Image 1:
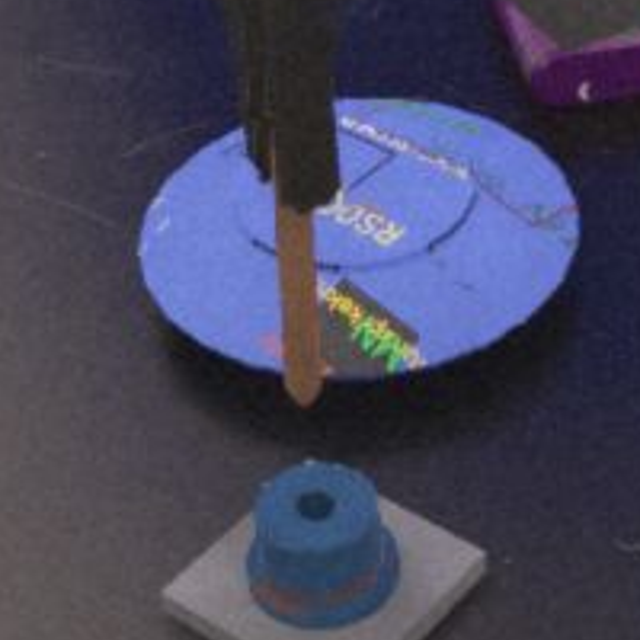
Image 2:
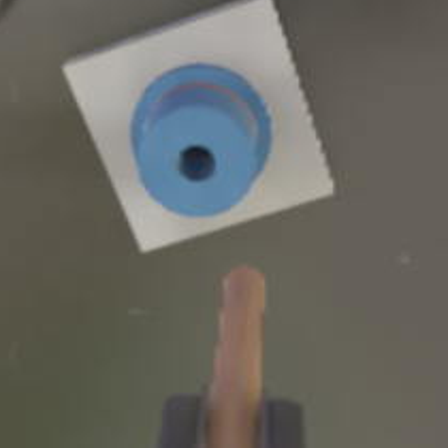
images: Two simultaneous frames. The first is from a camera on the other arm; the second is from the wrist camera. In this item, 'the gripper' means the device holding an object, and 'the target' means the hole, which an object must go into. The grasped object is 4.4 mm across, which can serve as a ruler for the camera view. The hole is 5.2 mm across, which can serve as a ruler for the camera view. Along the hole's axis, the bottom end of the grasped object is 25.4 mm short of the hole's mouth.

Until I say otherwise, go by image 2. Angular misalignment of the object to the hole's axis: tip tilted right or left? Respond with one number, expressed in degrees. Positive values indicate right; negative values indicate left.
+1
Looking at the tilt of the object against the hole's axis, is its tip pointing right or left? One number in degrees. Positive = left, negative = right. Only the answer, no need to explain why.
-1
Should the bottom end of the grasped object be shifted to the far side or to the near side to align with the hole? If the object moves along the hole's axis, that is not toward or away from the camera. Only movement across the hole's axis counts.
near side
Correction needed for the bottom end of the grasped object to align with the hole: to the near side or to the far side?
near side
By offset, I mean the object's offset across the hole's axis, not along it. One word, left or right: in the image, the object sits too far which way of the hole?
right
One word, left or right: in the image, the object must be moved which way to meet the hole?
left
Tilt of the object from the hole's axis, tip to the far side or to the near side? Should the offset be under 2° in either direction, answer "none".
far side
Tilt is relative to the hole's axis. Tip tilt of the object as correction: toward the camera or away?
As correction, the tip should be tilted 3° toward the camera.
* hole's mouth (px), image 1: (315, 505)
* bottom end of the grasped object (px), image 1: (304, 401)
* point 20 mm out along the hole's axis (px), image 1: (302, 390)
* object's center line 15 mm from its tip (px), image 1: (298, 301)
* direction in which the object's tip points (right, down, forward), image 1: [0.04, 0.80, 0.60]
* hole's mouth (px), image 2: (196, 163)
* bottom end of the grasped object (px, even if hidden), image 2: (245, 274)
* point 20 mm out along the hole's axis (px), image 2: (185, 226)
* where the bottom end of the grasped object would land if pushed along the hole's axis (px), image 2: (248, 187)
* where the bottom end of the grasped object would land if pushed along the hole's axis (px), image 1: (321, 549)
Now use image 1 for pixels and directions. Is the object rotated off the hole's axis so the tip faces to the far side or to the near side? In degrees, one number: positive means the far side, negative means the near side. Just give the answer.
-2
